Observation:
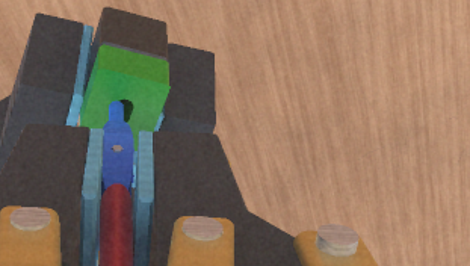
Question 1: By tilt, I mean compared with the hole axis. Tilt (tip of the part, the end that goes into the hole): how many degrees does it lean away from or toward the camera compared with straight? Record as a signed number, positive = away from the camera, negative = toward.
3°

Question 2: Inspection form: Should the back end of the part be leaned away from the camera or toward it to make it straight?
The back end should be leaned 3° away from the camera.

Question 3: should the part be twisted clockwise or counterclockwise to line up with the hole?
clockwise

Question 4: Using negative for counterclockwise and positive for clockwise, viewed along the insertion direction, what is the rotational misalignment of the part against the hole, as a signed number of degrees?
-13°

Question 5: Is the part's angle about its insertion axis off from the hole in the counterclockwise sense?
Yes.

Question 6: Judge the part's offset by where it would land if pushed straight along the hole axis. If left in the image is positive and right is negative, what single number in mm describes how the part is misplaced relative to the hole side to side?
+1.2 mm

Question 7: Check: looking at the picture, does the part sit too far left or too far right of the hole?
Too far left

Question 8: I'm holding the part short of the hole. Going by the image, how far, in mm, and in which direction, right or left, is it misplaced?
1.2 mm, left
